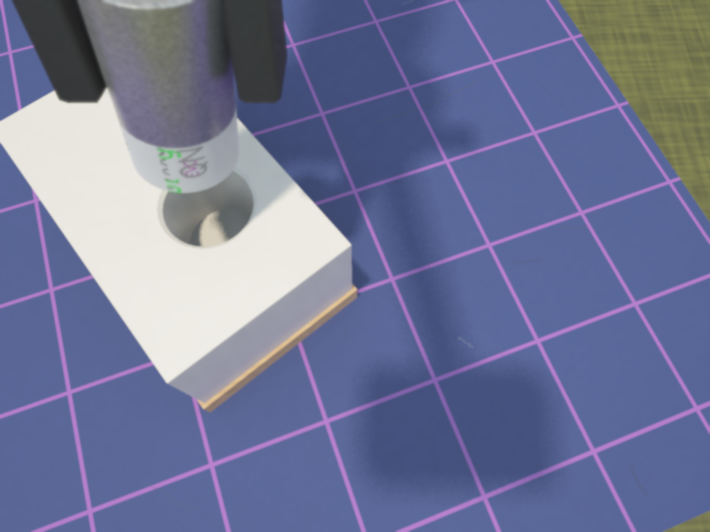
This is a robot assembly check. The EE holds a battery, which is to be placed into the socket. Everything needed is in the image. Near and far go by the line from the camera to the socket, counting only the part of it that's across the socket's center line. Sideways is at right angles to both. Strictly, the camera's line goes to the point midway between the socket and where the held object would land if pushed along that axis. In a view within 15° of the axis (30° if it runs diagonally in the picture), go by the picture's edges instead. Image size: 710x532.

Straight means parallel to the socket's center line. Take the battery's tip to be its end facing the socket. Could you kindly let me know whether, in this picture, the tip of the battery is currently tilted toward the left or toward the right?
The tip is tilted toward the left.
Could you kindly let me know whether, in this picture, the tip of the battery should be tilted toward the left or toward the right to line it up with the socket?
The tip should be tilted toward the right.
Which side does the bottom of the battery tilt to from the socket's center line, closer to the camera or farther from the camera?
closer
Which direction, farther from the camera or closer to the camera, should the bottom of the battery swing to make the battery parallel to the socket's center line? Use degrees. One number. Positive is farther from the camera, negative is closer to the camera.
3
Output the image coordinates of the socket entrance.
(207, 203)
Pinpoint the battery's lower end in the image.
(186, 151)
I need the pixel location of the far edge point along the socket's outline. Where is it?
(189, 169)
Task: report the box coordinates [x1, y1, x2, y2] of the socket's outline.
[161, 164, 252, 245]
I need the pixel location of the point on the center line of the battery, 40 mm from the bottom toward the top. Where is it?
(157, 9)
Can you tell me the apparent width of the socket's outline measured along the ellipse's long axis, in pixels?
93 px
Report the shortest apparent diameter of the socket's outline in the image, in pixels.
79 px
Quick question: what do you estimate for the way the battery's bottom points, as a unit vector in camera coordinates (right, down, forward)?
[-0.14, 0.48, 0.86]
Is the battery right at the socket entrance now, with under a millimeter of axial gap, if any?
no
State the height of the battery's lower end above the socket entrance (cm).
2.68 cm
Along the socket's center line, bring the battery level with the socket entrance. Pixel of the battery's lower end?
(212, 202)
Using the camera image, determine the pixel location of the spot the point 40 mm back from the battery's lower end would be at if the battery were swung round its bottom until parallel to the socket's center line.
(123, 27)
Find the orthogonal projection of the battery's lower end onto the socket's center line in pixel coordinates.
(180, 152)
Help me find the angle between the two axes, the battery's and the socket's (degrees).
11°
